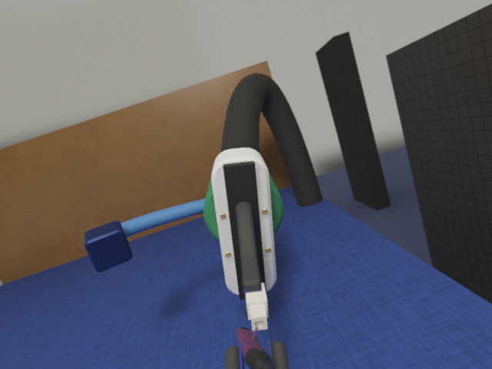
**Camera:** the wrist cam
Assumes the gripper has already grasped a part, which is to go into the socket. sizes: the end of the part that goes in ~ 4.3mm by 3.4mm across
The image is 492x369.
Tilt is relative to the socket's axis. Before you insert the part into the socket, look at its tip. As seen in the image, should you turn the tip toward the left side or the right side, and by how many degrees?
The right side, 7.3 degrees
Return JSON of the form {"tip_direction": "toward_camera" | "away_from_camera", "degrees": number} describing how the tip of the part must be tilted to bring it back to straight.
{"tip_direction": "toward_camera", "degrees": 28.5}
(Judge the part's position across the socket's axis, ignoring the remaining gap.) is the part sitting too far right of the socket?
no
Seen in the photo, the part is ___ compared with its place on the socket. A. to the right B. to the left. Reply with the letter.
B
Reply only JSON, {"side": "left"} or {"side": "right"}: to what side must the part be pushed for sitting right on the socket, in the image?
{"side": "right"}
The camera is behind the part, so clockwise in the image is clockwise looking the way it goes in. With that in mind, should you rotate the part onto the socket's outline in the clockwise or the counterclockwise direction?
Rotate it in the counterclockwise direction.
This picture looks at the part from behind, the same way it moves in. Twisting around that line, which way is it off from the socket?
Clockwise.
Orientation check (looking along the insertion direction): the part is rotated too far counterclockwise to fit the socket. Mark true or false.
False
